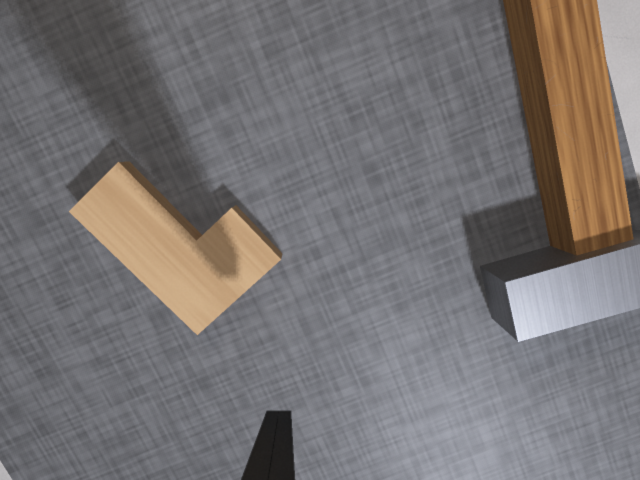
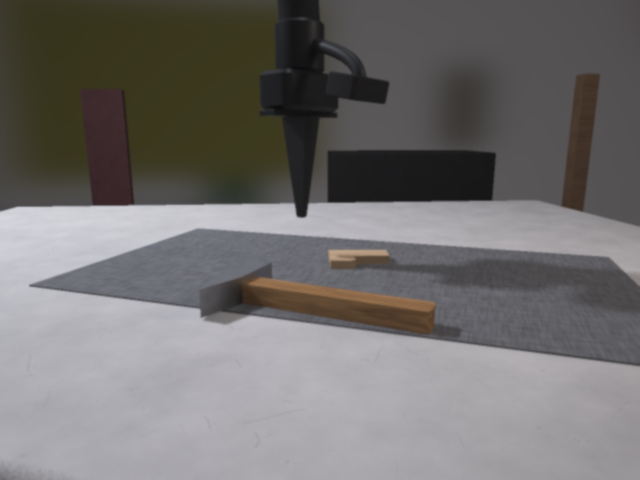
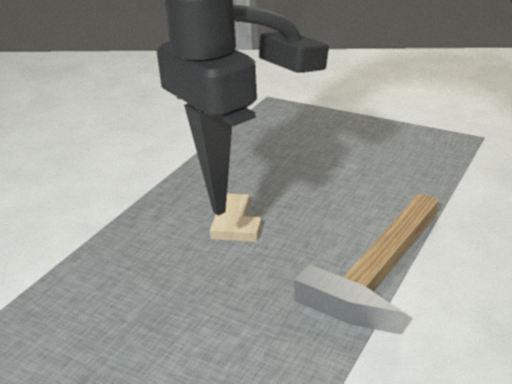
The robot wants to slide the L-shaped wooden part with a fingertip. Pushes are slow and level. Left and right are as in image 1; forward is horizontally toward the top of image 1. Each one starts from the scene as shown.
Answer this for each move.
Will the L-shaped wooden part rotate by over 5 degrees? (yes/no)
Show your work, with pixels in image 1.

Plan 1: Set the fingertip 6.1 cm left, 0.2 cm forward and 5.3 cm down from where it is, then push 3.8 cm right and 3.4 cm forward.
Center of mass: (180, 248)
Path: (151, 347) to (231, 274)
Looking along the push, its line passes 2.3 cm right of the center of mass.
Pushing on the right turns it counterclockwise.
Answer: yes

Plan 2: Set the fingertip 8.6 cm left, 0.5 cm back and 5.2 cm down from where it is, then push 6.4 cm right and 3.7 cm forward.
Center of mass: (180, 248)
Path: (97, 362) to (237, 282)
Looking along the push, its line passes 2.5 cm right of the center of mass.
Pushing on the right turns it counterclockwise.
Answer: yes

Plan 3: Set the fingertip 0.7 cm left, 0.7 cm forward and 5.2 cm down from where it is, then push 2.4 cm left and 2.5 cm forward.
Center of mass: (180, 248)
Path: (271, 337) to (214, 283)
Looking along the push, its line passes 0.1 cm left of the center of mass.
That leaves almost no lever to turn it.
Answer: no

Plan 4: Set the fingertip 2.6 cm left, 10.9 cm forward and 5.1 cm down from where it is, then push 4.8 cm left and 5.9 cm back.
Center of mass: (180, 248)
Path: (218, 99) to (112, 244)
Looking along the push, its line passes 2.3 cm right of the center of mass.
Pushing on the right turns it counterclockwise.
Answer: yes

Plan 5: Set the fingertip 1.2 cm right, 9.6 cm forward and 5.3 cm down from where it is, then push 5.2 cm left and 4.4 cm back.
Center of mass: (180, 248)
Path: (314, 134) to (193, 238)
The line of the push goes through the center of mass.
That leaves almost no lever to turn it.
Answer: no

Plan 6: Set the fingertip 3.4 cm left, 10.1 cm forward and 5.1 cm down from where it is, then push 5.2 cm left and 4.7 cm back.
Center of mass: (180, 248)
Path: (200, 118) to (82, 235)
Looking along the push, its line passes 3.2 cm right of the center of mass.
Pushing on the right turns it counterclockwise.
Answer: yes
